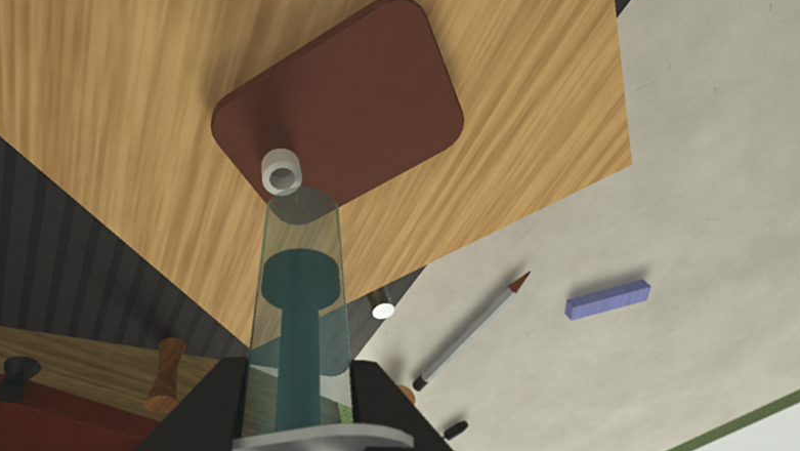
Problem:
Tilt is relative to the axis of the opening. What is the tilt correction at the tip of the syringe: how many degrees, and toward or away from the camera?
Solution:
9° away from the camera

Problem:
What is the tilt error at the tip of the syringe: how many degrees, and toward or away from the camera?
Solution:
9° toward the camera

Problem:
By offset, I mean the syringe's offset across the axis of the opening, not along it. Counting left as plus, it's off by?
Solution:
-6.1 mm

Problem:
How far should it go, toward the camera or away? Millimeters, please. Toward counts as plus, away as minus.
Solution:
+4.1 mm

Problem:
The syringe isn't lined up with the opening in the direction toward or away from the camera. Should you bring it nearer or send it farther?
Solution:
Nearer

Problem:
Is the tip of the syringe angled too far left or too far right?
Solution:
Too far right

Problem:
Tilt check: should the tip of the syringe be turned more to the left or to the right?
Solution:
left
